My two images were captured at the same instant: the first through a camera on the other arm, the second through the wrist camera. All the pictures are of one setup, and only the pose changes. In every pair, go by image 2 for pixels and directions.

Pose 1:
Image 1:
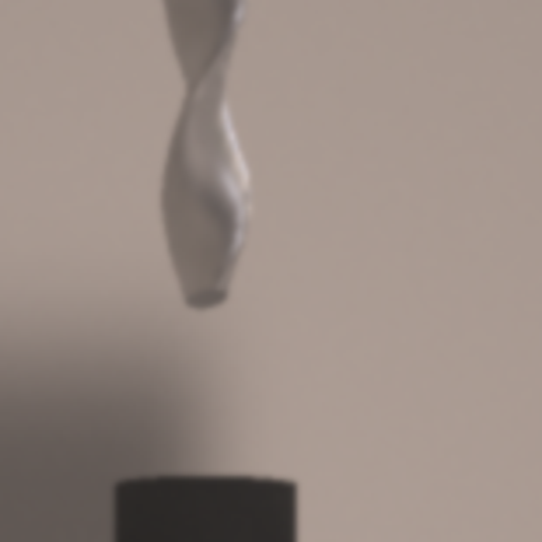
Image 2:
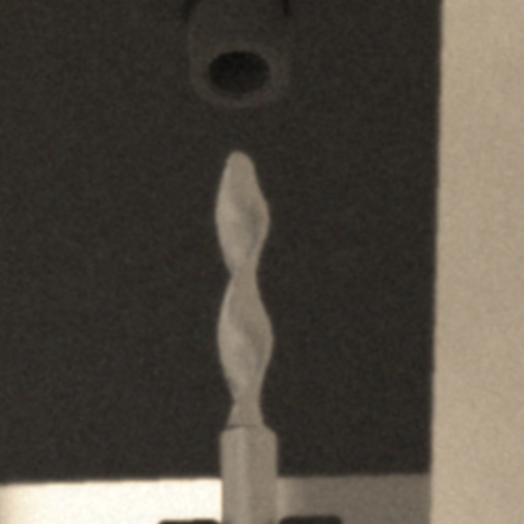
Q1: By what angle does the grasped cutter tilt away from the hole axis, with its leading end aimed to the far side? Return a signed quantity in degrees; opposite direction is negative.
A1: 0
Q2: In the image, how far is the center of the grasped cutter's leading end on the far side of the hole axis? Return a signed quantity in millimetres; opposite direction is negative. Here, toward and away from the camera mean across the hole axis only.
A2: 0.0
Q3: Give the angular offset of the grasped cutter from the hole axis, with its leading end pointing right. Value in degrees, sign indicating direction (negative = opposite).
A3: 0
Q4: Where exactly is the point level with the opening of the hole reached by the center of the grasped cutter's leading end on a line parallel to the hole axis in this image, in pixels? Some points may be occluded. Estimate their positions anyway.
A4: (239, 76)

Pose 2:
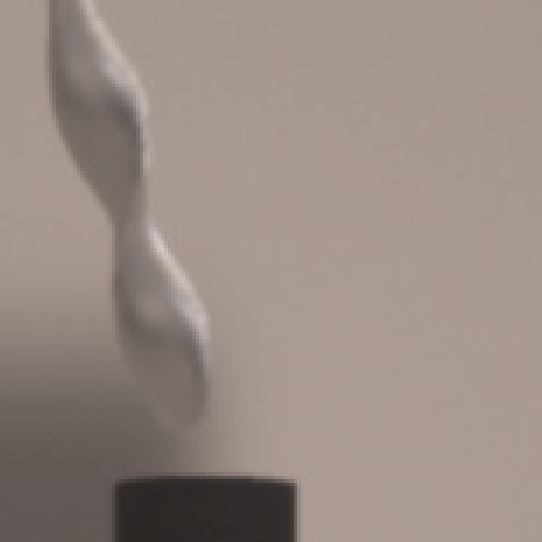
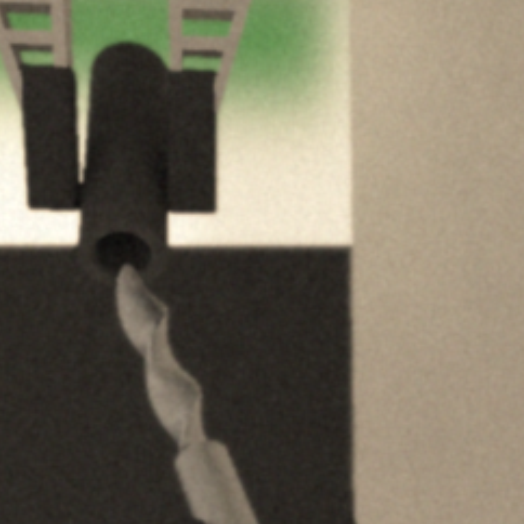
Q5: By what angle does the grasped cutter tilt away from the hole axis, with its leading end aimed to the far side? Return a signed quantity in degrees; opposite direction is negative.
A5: 11
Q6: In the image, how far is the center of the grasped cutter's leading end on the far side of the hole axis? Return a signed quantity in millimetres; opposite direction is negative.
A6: 0.7
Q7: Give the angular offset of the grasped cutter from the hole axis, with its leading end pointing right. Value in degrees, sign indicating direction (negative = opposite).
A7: -15
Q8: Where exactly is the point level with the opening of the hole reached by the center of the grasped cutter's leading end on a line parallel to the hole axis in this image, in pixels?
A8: (132, 259)

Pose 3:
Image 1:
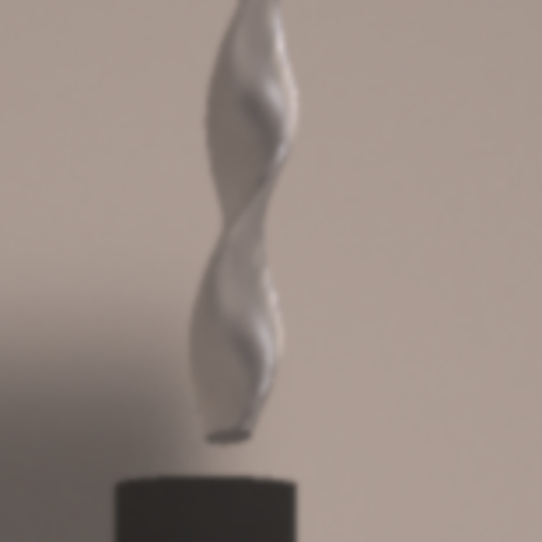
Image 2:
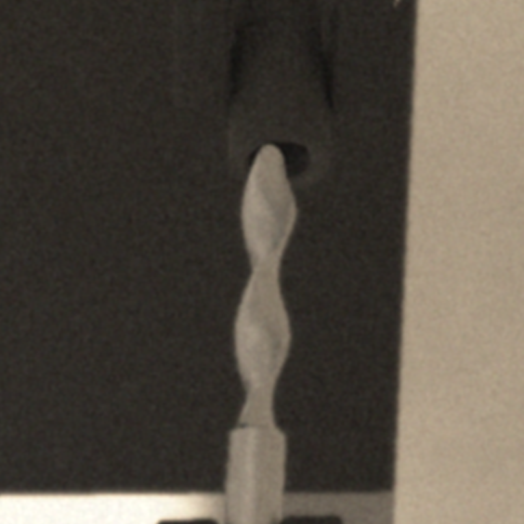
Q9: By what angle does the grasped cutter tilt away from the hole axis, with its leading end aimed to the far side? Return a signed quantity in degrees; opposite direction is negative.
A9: -2
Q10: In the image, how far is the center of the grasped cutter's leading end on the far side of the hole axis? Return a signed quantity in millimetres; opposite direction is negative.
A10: -6.5
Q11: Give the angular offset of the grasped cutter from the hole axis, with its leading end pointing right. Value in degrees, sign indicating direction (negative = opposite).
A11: 4
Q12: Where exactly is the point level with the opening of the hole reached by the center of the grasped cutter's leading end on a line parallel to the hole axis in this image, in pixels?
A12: (271, 140)

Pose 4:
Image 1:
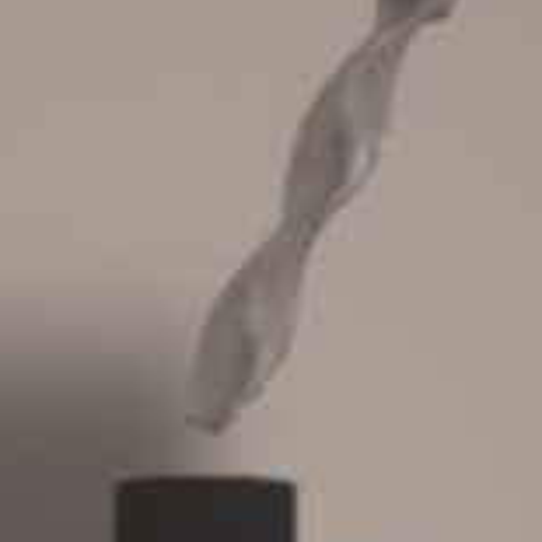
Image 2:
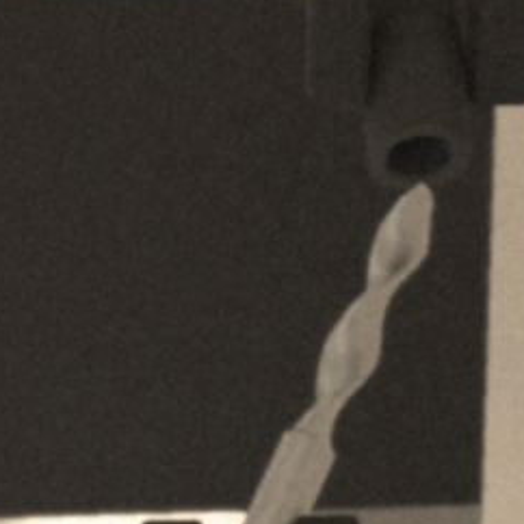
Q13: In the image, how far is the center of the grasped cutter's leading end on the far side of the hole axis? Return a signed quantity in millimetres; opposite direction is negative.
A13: 2.3
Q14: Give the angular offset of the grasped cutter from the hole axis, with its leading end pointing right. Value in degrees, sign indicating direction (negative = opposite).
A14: 25
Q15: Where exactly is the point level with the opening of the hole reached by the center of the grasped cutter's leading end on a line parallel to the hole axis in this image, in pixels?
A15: (419, 168)

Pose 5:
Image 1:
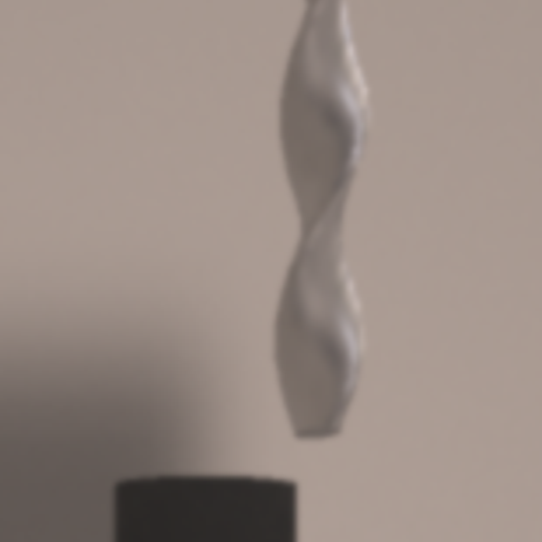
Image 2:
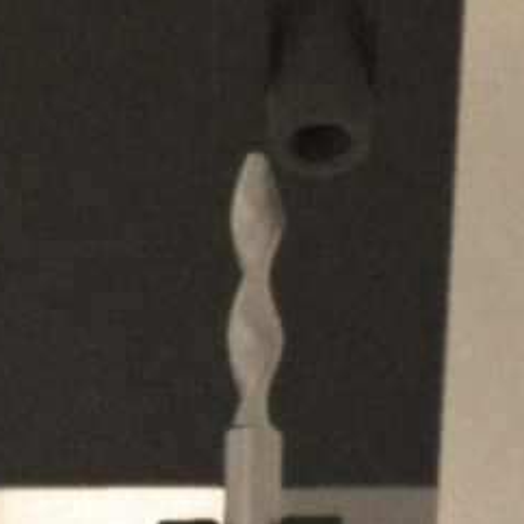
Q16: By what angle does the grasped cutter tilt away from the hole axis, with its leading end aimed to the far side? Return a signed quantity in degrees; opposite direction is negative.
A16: 0
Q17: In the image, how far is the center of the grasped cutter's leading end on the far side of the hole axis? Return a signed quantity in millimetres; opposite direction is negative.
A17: -1.3
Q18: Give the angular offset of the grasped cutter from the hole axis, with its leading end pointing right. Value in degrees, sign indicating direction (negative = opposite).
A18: 1
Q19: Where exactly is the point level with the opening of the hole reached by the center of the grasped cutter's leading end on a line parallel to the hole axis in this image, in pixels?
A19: (258, 143)

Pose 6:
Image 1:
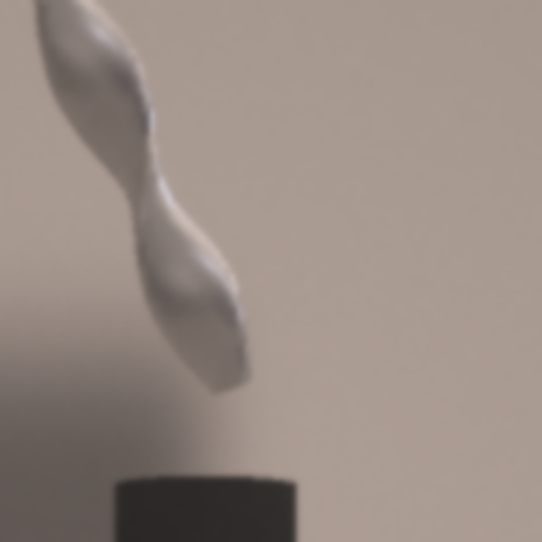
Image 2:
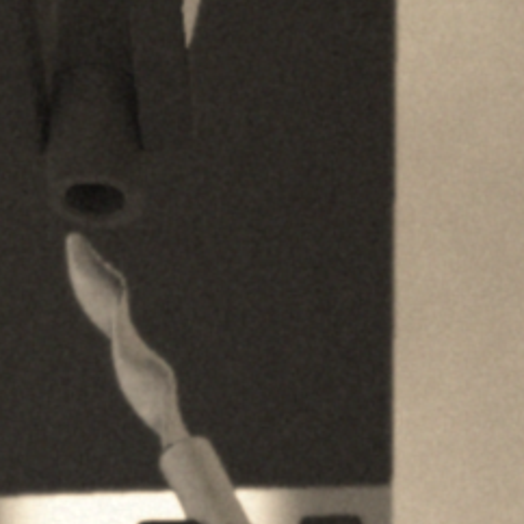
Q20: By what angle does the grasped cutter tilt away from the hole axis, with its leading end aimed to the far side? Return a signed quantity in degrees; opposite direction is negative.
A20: 18
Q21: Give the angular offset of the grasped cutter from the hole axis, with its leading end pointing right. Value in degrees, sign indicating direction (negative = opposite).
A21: -21
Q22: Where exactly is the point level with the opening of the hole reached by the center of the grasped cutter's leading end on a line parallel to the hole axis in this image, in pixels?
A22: (82, 202)
